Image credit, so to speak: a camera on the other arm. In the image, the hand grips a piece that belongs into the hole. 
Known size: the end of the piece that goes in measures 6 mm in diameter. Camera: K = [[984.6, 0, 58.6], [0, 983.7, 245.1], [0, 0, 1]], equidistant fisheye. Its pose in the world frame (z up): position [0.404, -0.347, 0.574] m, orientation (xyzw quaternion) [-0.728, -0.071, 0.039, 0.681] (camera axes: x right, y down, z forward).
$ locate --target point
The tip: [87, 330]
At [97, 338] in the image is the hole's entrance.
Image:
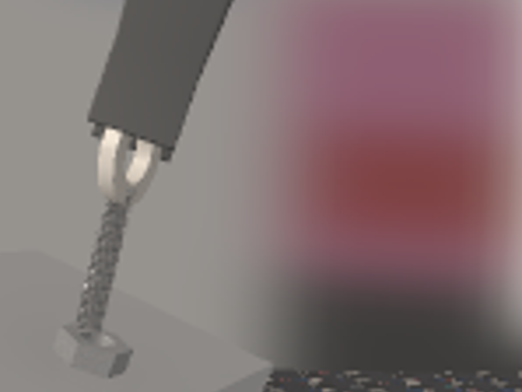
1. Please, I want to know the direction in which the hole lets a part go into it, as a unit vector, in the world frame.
[-0.30, 0.12, -0.95]
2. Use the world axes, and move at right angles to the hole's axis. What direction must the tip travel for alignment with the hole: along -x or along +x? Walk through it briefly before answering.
Move right ≈ 2.5 mm, along [0.95, 0.07, -0.29]
Move to the far side ≈ 3.3 mm, along [-0.03, 0.99, 0.13]
x: 2.5 × 0.95 + 3.3 × -0.03 = 2.3 mm
Final answer: +x
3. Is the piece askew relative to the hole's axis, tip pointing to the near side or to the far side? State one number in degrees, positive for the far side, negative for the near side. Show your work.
If it were straight, the piece would be seen about 73° from end-on
It's seen about 80° from end-on
Its tail end leans 80 - 73 = 7° to the far side, so its tip points to the near side
Final answer: -7
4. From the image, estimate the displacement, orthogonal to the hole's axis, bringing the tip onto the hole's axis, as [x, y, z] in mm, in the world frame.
[2.3, 3.4, -0.3]
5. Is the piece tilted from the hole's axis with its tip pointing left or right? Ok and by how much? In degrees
Right, 6°
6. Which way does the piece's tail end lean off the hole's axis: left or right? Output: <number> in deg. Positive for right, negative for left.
-6
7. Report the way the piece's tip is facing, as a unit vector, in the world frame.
[-0.20, 0.00, -0.98]
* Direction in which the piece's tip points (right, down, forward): [-0.23, 0.97, 0.10]
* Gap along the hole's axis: 1.8 mm
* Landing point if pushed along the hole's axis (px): [84, 338]
